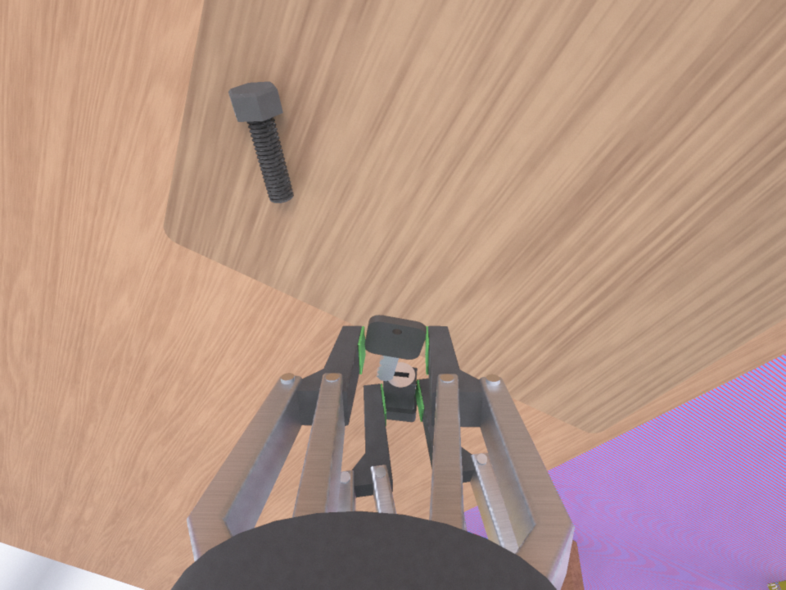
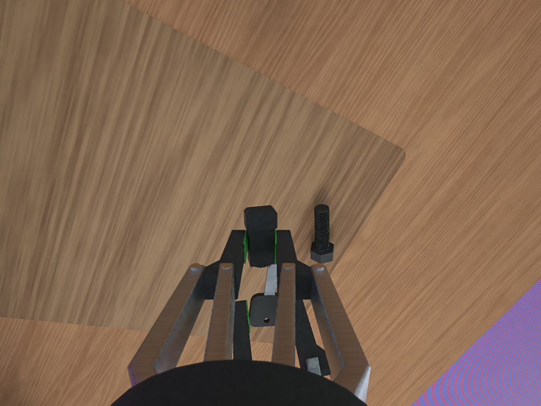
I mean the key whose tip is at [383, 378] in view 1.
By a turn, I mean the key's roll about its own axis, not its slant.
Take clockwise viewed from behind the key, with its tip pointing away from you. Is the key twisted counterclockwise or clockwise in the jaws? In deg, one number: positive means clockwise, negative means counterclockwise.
+5
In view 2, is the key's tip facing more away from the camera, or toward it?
Toward
